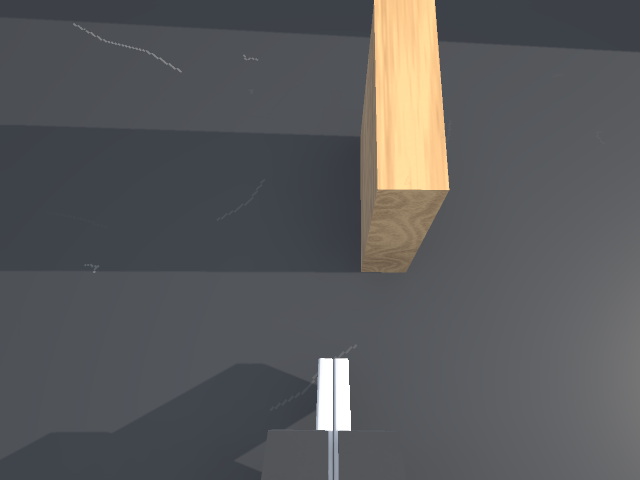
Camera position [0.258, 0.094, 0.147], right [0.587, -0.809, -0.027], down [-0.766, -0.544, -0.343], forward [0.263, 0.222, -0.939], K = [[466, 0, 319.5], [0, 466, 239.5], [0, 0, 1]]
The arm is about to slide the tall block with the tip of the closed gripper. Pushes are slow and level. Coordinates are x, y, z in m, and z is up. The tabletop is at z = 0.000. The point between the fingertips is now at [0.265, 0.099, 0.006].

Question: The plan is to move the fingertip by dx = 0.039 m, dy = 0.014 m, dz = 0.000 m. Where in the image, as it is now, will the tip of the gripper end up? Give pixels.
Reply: [367, 247]

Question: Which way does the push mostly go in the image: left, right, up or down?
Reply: up

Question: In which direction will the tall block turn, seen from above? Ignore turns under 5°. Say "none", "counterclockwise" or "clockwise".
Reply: none

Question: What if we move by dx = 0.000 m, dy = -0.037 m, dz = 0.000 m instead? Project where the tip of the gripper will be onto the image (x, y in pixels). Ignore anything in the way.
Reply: [442, 458]

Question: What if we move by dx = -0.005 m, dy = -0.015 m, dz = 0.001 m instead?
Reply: [366, 426]
